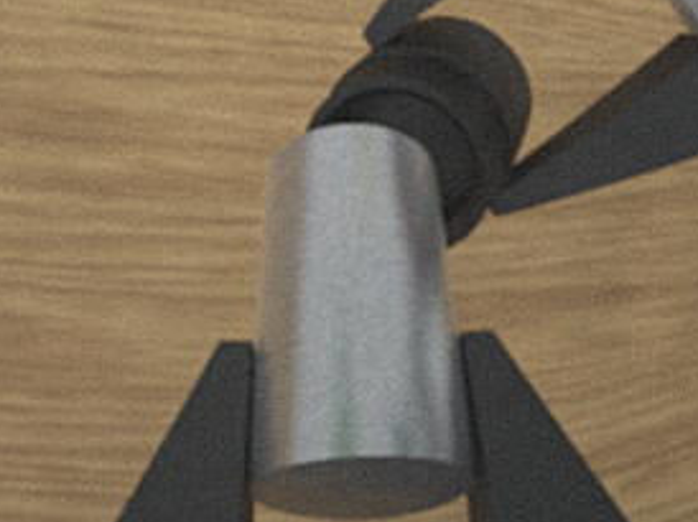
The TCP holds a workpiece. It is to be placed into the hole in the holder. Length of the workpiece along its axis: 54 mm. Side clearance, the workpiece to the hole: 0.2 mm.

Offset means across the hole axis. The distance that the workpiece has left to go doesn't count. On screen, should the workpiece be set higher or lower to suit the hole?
lower
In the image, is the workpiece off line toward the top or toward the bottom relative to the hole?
Toward the top
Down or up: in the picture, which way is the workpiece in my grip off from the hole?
up
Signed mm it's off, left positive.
2.8 mm
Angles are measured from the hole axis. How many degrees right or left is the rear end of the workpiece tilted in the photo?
21° right.
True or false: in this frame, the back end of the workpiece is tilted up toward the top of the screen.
False
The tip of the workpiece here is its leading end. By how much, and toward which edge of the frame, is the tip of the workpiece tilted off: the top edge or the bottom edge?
24° toward the top edge
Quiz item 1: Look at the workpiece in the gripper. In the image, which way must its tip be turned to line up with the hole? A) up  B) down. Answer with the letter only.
B
